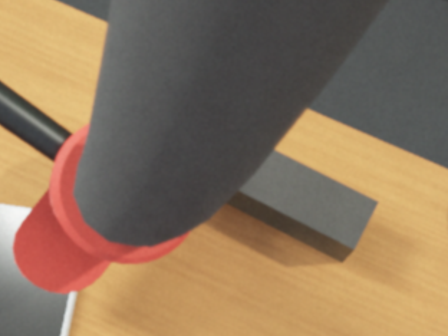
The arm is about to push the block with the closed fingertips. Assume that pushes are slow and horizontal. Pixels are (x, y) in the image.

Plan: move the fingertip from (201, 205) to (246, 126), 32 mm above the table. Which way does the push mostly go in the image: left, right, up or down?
up

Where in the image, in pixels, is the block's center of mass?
(290, 199)

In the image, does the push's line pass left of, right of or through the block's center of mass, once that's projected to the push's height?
Left of it

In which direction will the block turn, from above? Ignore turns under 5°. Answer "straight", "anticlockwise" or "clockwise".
clockwise
